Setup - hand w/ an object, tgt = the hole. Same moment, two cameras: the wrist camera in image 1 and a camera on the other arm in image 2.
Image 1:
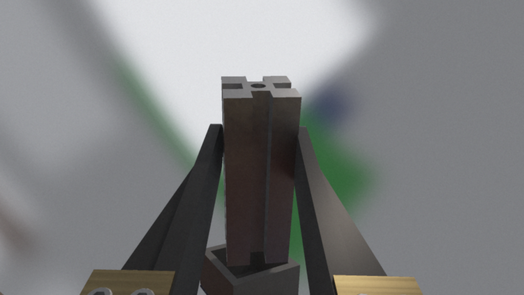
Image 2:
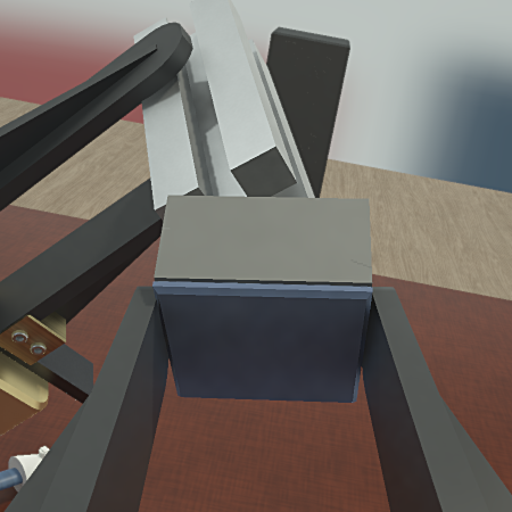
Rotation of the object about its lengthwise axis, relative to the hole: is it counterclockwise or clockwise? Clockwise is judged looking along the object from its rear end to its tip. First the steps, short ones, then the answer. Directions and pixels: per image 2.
Across its tip, its midline runs from x=188, y=253 to x=304, y=195
Matched to the hole, that would run from x=180, y=233 to x=310, y=216
So it's rolled about 24° clockwise
=> Clockwise
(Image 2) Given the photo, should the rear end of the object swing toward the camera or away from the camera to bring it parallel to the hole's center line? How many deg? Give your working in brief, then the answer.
Tip at x=245, y=224
50 mm back along its center line: x=217, y=111
If it were straight, that would be at x=257, y=84
The difference has a component of 25.8 px away from the camera
At about 3.01 px/mm, that's 25.8 / 3.01 = 8.6 mm
Its rear end leans asin(8.6 / 50) = 10° that way, so its tip points toward the camera
=> Toward, 10 degrees
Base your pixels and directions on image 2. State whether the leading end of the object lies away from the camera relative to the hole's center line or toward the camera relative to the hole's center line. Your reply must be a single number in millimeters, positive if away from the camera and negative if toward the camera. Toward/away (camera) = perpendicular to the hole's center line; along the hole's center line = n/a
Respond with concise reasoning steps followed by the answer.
Image 2: tip at x=245, y=224, hole at x=269, y=261
Image 1: tip at x=254, y=242, hole at x=248, y=256
Let g be the gap along the axis, d the offset away from image 2's camera, and s the offset to the right in image 2
s ≈ -5.9 mm
In image 2 it looks 8.0 mm out along the axis: 0.77 g - 0.64 d - 0.01 s = 8.0
In image 1 it looks 2.7 mm across the axis (right is positive): -0.81 d - 0.59 s = 2.7
Solving: g = 11.1 mm, d = 1.0 mm
=> 1.0
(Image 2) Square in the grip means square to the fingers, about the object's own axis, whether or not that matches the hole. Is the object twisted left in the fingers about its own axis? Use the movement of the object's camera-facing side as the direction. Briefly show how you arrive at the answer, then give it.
Across its tip, its midline runs from x=188, y=253 to x=304, y=195
Square in the fingers, that would run from x=193, y=258 to x=300, y=189
So it's rolled about 8° right
=> No
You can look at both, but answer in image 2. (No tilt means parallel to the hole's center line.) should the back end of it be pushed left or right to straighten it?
right
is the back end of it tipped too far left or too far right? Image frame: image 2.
left
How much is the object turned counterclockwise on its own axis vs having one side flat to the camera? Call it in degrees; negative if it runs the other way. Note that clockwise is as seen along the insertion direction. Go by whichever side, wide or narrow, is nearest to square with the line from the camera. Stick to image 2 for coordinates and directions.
-16
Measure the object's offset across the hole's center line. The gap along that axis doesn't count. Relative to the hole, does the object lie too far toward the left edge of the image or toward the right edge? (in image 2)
It lies too far toward the left edge.
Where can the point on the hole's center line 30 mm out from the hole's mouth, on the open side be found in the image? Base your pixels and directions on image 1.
x=250, y=204
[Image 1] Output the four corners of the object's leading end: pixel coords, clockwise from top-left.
x=224, y=226, x=277, y=222, x=288, y=261, x=227, y=266
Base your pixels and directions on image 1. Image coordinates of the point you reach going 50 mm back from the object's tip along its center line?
x=256, y=159
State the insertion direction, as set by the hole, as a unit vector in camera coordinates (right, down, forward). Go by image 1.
[-0.04, 0.98, 0.19]
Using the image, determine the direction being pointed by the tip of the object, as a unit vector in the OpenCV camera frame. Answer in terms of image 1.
[-0.03, 0.89, 0.45]
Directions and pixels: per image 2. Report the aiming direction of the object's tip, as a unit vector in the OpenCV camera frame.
[0.16, 0.70, -0.69]
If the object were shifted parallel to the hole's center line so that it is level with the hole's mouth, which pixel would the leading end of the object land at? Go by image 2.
x=242, y=262
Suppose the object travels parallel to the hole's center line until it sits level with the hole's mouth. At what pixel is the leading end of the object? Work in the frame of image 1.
x=253, y=262
